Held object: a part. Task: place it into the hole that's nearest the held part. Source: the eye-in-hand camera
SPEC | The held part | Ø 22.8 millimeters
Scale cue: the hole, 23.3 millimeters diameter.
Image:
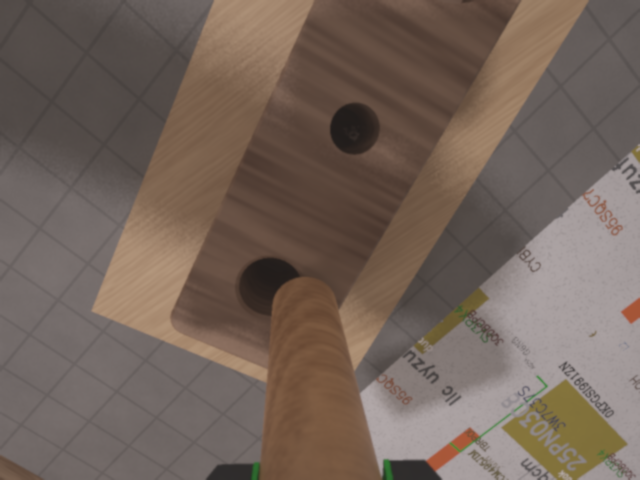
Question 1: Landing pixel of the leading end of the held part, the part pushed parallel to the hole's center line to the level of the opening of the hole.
[304, 301]
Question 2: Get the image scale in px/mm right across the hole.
2.8
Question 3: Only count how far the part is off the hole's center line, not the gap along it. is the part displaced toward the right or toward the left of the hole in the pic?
toward the right
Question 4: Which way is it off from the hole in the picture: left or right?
Right
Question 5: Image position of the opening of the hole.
[270, 288]
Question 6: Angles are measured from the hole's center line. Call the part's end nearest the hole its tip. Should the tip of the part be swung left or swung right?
It should be swung right.
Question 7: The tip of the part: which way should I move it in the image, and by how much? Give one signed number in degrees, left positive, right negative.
-3°
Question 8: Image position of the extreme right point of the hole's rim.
[302, 291]
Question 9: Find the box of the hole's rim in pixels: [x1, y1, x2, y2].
[238, 258, 302, 317]
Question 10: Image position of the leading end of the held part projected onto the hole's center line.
[269, 293]
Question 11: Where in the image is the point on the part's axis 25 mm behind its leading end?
[308, 346]
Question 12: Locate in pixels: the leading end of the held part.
[304, 306]
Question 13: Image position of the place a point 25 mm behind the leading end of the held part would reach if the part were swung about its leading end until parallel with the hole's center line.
[304, 344]
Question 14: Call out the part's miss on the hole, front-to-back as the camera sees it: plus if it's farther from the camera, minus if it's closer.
+3.9 mm
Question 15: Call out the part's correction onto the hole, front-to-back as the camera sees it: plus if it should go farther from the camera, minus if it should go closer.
-3.9 mm
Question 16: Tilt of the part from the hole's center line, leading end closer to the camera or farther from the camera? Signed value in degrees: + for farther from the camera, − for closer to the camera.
-1
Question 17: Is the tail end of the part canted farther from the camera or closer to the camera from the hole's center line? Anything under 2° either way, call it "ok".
ok
